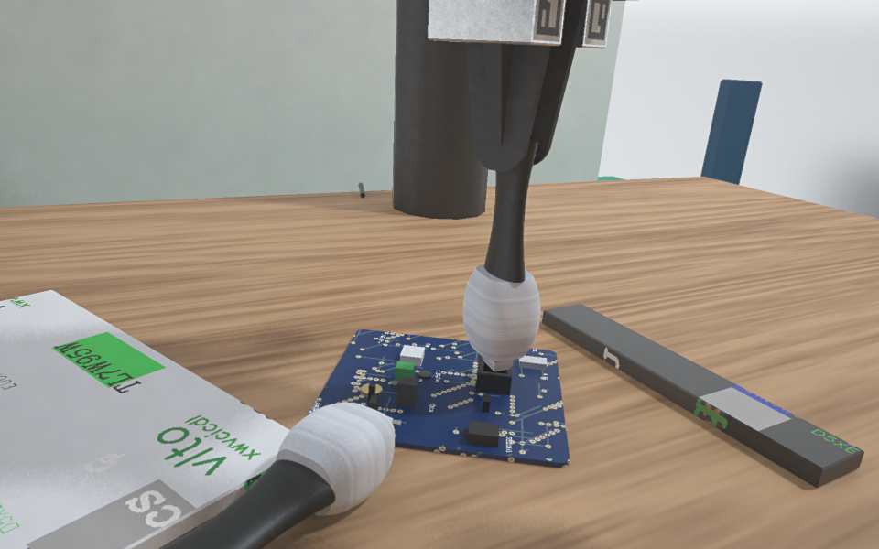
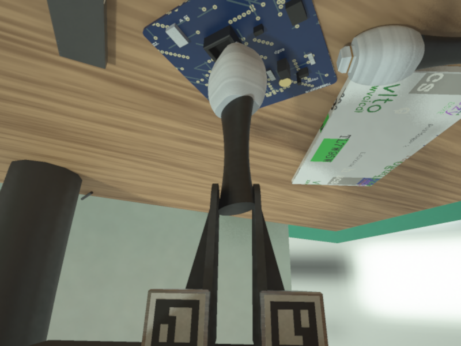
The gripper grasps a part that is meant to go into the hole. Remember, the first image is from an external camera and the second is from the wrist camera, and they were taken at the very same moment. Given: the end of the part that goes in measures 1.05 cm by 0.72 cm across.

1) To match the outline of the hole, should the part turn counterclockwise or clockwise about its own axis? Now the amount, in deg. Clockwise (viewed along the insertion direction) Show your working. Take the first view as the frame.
Across its tip, its midline runs from (489, 366) to (503, 363)
Matched to the hole, that would run from (488, 364) to (504, 365)
So it's rolled about 29° counterclockwise
Answer: clockwise, 29°

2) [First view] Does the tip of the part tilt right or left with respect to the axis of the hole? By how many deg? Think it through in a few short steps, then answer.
Tip at (496, 365)
50 mm back along its center line: (507, 228)
If it were straight, that would be at (511, 229)
The difference has a component of 3.7 px left
At about 3.06 px/mm, that's 3.7 / 3.06 = 1.2 mm
Its tail end leans asin(1.2 / 50) = 1° that way, so its tip points right
Answer: right, 1°

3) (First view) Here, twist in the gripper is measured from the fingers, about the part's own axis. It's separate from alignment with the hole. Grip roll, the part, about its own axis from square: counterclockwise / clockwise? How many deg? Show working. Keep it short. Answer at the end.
Across its tip, its midline runs from (489, 366) to (503, 363)
Square in the fingers, that would run from (491, 367) to (500, 362)
So it's rolled about 30° clockwise
Answer: clockwise, 30°

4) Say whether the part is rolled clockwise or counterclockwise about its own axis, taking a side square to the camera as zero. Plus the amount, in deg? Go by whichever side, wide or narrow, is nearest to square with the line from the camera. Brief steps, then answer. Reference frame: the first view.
Across its tip, its midline runs from (489, 366) to (503, 363)
Square to the camera, that would run from (488, 364) to (504, 365)
So it's rolled about 30° counterclockwise
Answer: counterclockwise, 30°

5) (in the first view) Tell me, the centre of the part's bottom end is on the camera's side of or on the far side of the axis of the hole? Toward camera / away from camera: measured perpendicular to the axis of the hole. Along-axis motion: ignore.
camera's side
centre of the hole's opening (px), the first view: (495, 364)
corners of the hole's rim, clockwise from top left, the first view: (484, 356), (507, 359), (506, 373), (483, 370)
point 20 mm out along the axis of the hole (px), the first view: (500, 315)
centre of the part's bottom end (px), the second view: (237, 50)
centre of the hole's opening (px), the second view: (222, 51)
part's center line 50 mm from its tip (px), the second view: (236, 139)
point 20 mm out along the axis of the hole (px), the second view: (220, 81)
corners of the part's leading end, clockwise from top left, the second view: (236, 41), (246, 46), (237, 58), (227, 53)
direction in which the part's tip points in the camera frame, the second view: [0.02, -0.92, 0.39]
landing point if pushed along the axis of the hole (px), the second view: (237, 44)
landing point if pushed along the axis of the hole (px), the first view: (495, 375)
